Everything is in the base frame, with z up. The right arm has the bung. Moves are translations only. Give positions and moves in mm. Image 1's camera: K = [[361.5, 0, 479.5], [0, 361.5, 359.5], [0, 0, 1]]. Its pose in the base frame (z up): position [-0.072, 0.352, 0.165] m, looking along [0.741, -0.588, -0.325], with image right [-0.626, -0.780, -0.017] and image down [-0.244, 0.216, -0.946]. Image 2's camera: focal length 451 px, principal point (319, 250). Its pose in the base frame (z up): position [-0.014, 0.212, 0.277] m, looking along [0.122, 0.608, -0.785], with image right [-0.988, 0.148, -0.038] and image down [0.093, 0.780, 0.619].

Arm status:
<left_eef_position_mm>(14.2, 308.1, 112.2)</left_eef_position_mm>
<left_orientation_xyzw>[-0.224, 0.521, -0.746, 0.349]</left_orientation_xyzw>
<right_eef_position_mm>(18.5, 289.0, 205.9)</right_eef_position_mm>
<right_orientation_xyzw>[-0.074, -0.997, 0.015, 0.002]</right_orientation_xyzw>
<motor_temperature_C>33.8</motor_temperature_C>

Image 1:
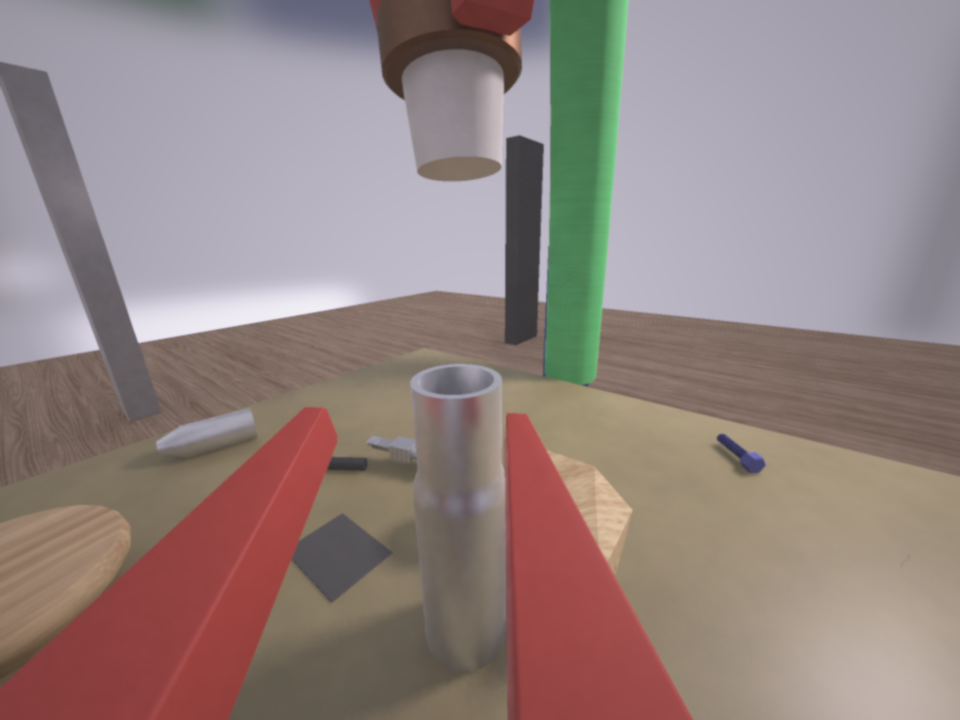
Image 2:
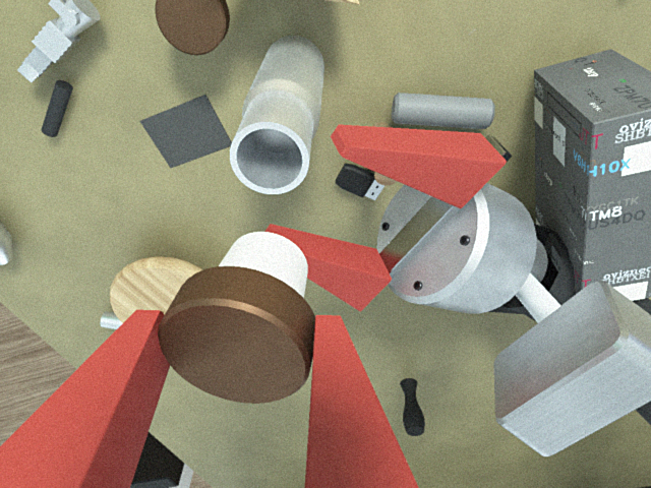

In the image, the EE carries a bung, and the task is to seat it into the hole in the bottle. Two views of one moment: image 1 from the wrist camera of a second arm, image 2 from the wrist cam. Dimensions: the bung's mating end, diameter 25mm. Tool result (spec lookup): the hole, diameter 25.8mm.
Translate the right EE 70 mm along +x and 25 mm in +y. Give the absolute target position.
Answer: (88.5, 314.0, 205.9)
